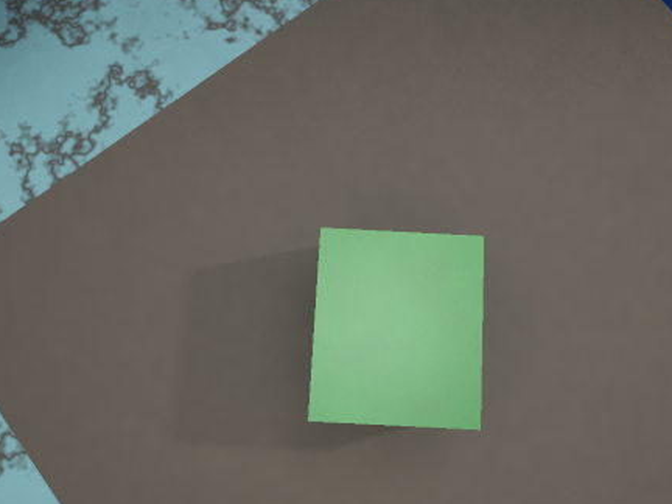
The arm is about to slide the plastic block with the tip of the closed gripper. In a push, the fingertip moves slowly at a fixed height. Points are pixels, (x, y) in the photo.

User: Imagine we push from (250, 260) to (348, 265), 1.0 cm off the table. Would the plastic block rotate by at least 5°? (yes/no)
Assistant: yes

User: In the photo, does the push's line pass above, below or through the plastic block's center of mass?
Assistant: Above it

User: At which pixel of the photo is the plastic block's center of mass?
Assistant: (395, 326)

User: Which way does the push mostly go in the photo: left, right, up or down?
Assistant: right
